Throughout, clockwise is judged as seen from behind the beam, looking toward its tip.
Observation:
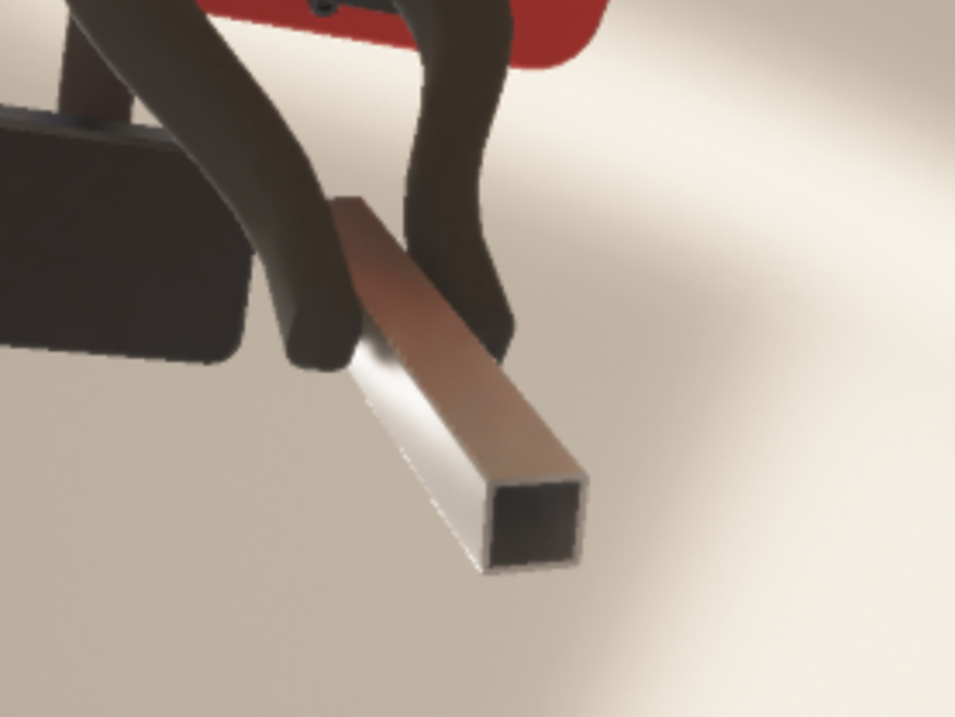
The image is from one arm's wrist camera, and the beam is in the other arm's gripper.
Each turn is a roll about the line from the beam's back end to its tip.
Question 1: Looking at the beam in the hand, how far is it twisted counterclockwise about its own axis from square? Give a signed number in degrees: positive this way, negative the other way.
-8.7
